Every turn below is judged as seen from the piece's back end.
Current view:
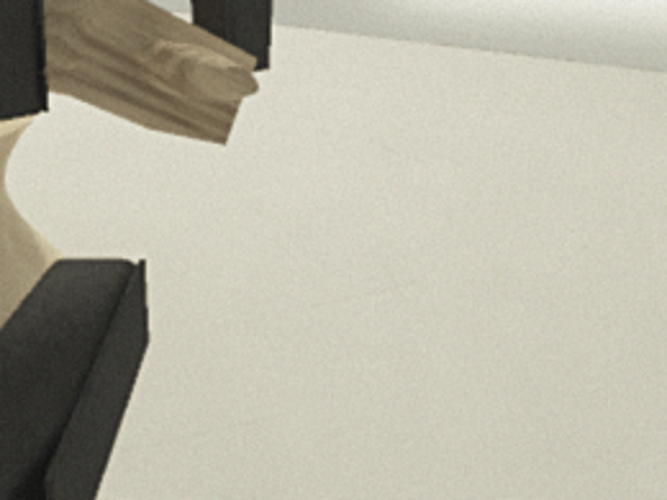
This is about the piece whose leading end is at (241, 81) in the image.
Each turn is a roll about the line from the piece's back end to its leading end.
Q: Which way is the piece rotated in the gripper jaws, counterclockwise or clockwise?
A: counterclockwise
